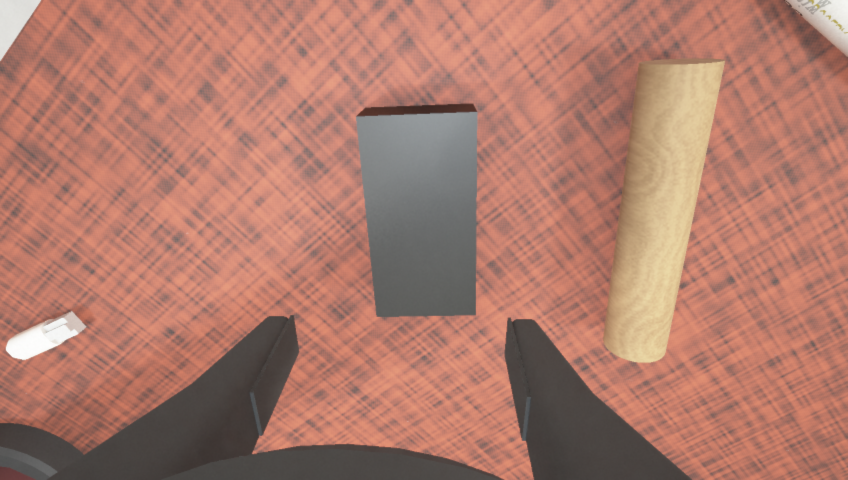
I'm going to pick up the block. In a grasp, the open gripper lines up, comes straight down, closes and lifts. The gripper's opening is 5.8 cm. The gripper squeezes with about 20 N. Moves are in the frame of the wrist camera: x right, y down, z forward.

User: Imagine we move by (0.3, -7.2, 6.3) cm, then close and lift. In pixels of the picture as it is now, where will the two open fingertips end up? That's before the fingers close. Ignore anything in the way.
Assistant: (347, 130) and (486, 130)

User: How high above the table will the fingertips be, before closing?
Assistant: 1.5 cm

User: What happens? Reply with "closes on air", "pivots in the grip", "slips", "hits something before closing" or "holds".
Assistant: holds

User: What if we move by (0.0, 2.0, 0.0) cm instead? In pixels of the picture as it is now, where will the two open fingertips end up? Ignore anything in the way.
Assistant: (296, 406) and (505, 410)

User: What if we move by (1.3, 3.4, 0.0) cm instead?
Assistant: (342, 455) and (551, 459)
